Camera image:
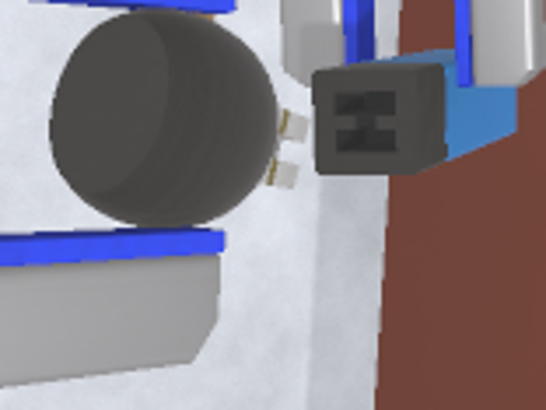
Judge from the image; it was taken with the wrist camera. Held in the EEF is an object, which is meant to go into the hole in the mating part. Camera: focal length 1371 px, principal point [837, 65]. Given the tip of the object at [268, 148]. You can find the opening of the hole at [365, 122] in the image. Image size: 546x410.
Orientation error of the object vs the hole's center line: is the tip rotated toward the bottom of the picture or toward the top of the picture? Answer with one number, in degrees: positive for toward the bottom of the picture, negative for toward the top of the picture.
12

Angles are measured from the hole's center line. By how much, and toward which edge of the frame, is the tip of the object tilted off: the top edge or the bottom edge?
12° toward the bottom edge

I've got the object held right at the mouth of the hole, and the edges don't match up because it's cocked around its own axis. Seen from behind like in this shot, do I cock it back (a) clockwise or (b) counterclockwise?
b

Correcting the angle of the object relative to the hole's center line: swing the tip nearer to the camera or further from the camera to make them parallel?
nearer

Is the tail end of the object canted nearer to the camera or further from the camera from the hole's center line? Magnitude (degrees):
8° nearer

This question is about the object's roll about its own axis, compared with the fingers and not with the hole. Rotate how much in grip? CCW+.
+9°

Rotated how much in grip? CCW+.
-9°

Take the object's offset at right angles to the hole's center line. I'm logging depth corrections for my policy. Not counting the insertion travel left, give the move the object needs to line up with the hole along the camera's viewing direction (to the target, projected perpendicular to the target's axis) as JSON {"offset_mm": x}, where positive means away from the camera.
{"offset_mm": 3}

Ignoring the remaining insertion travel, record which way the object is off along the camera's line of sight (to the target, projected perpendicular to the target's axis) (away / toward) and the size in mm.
Toward, 3 mm
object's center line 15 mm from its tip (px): [195, 127]
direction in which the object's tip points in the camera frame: [-0.04, 0.17, 0.99]
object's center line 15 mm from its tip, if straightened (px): [179, 173]
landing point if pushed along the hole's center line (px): [391, 113]
